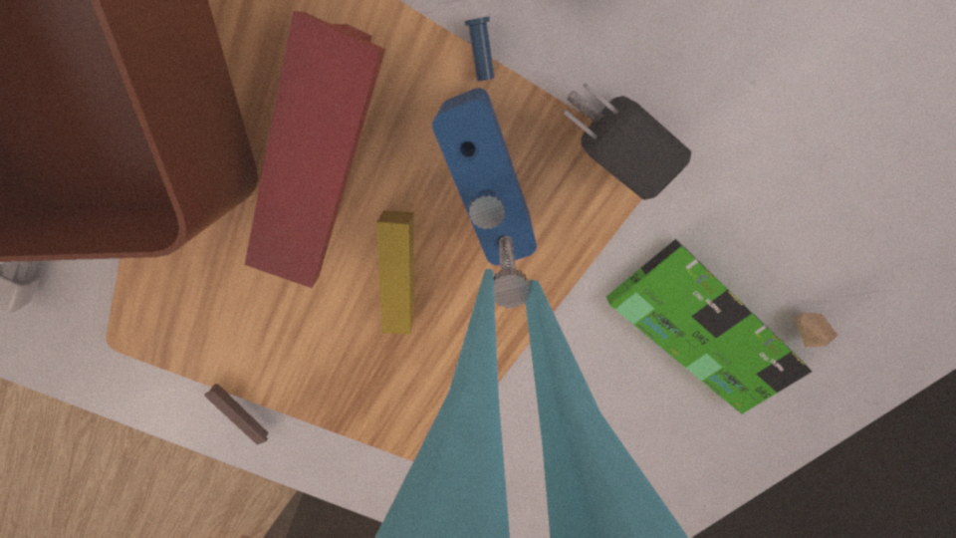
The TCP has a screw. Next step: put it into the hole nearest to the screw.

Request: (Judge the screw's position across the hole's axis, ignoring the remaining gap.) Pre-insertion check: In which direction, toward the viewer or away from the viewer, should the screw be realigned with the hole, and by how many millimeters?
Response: Away from the viewer, 4.0 mm
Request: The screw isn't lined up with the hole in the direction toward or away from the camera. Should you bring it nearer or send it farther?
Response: Farther
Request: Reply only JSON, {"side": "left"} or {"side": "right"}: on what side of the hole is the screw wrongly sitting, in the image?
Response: {"side": "right"}
